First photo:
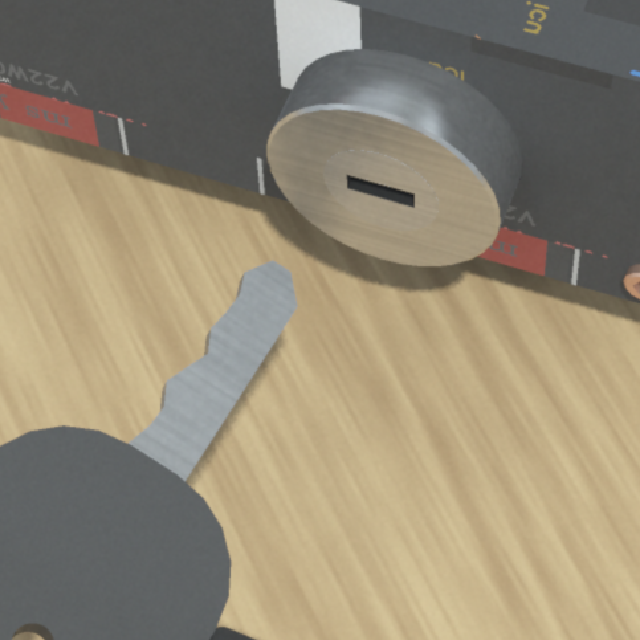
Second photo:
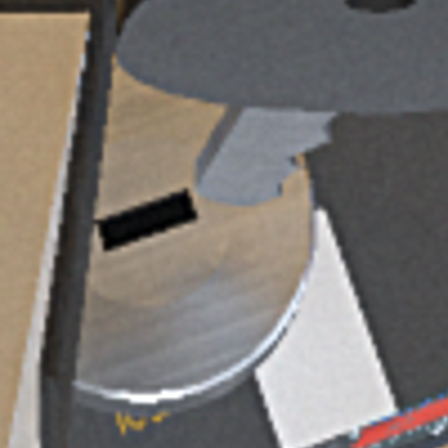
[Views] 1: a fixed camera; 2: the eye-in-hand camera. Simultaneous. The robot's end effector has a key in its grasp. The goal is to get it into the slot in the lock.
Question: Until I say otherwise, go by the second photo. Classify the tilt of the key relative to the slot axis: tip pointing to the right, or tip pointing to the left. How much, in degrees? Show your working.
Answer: Tip at (236, 190)
30 mm back along its center line: (317, 68)
If it were straight, that would be at (260, 81)
The difference has a component of 57.6 px to the right
At about 15.93 px/mm, that's 57.6 / 15.93 = 3.6 mm
Its rear end leans asin(3.6 / 30) = 7° that way, so its tip points to the left
=> left, 7°
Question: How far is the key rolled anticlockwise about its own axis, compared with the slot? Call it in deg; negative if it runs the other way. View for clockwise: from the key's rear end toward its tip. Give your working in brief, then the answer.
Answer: Across its tip, its midline runs from (222, 189) to (251, 191)
Matched to the slot, that would run from (223, 195) to (250, 186)
So it's rolled about 20° clockwise
=> -20
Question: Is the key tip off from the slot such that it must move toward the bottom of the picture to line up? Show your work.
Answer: Tip at (236, 190), slot at (146, 220)
Gap along the axis ≈ 15.3 mm
Pushed straight in, it lands at (227, 234)
Its miss has a component of 13.5 px toward the bottom of the picture
Scale that way ≈ 12.95 px/mm
Offset = 13.5 / 12.95 = 1.0 mm
=> no
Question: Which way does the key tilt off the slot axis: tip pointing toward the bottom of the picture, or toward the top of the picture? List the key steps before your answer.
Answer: Tip at (236, 190)
30 mm back along its center line: (317, 68)
If it were straight, that would be at (260, 81)
The difference has a component of 14.8 px toward the top of the picture
At about 15.81 px/mm, that's 14.8 / 15.81 = 0.9 mm
Its rear end leans asin(0.9 / 30) = 2° that way, so its tip points toward the bottom of the picture
=> down
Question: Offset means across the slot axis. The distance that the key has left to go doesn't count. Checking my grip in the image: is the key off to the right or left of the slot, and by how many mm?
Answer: Right, 6.4 mm
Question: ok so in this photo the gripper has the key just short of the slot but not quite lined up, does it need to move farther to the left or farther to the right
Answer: farther to the left
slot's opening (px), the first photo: (380, 190)
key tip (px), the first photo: (279, 270)
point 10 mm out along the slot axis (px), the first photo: (348, 262)
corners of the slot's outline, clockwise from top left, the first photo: (346, 173), (414, 193), (414, 207), (347, 188)
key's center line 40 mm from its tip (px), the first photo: (75, 580)
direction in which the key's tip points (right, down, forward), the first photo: [0.46, -0.73, 0.51]
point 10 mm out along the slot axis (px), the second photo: (149, 191)
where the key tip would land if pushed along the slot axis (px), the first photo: (331, 159)
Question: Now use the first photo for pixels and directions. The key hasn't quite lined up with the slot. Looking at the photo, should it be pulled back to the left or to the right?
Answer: It should be pulled back to the right.
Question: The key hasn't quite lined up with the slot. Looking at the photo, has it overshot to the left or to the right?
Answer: It has overshot to the left.
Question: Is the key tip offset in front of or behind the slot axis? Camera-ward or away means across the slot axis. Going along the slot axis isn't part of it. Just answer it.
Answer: in front
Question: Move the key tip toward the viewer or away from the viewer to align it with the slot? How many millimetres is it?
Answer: away, 1.5 mm
